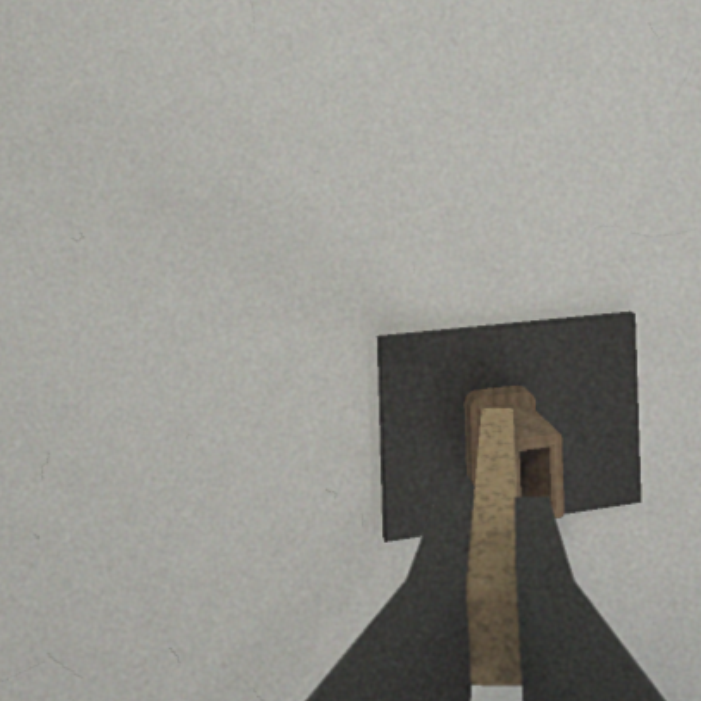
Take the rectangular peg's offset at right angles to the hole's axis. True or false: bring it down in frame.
True

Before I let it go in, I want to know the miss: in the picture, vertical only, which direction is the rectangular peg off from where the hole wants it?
Up

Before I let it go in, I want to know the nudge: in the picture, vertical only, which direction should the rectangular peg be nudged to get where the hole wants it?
Down

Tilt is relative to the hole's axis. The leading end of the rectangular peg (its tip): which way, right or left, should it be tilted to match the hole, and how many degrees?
Left, 19°

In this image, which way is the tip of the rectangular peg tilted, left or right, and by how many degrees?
Right, 19 degrees

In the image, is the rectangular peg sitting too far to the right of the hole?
No

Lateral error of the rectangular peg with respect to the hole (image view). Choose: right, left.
Left
